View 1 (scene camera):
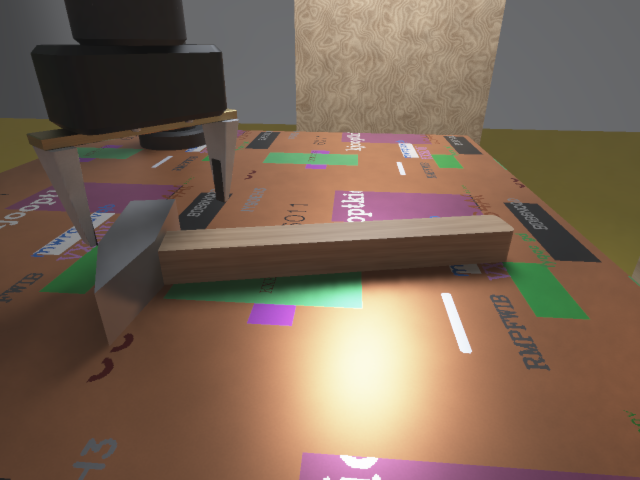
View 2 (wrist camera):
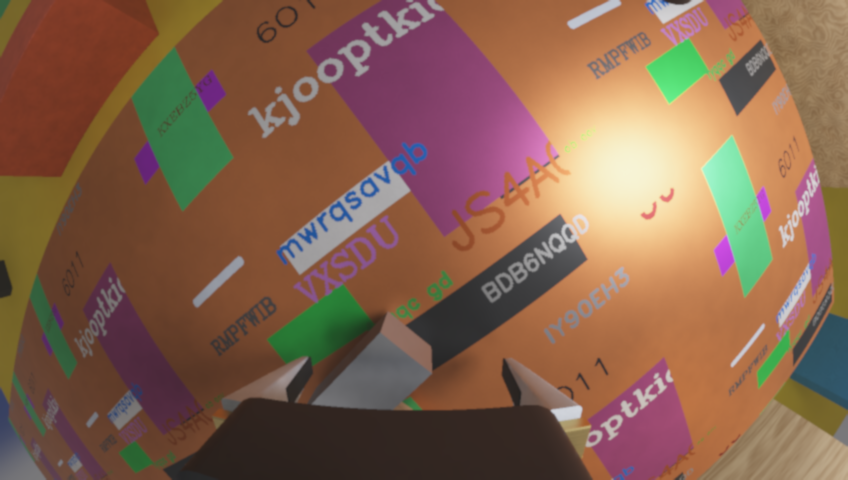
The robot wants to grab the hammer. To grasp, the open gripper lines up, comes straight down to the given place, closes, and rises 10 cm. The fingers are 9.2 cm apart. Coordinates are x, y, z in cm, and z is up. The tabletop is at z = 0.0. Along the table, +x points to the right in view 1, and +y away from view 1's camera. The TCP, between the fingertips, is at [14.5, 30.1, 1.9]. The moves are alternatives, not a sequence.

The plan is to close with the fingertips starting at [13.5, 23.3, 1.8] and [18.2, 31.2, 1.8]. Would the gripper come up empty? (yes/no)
yes

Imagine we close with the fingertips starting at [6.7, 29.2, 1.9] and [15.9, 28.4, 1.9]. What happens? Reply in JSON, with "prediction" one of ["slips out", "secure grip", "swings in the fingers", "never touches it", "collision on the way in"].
{"prediction": "swings in the fingers"}

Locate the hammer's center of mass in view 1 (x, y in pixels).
[164, 249]
